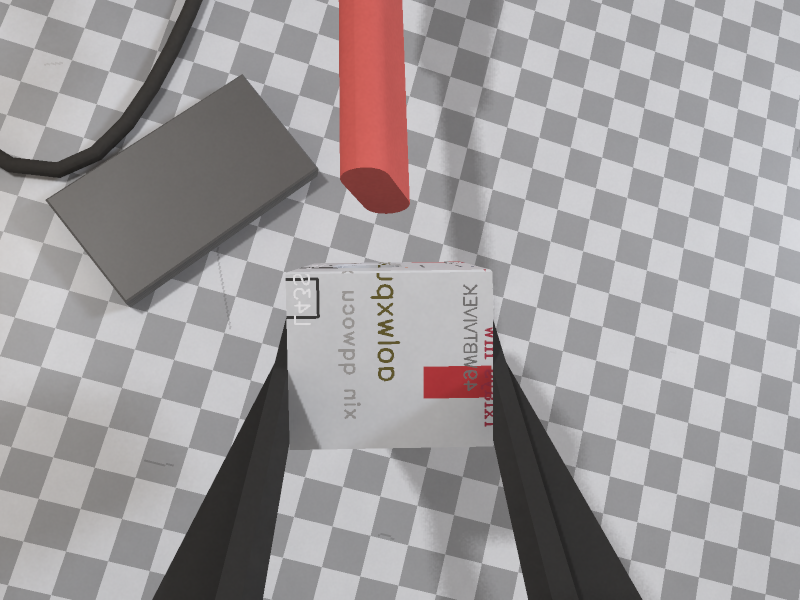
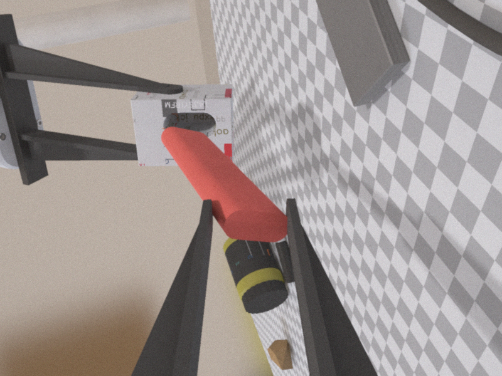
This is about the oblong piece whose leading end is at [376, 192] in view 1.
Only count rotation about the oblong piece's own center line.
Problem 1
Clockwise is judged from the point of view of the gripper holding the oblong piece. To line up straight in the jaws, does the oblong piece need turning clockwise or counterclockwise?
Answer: Counterclockwise
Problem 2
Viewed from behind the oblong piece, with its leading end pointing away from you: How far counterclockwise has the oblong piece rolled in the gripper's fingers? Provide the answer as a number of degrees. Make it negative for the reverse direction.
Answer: -19
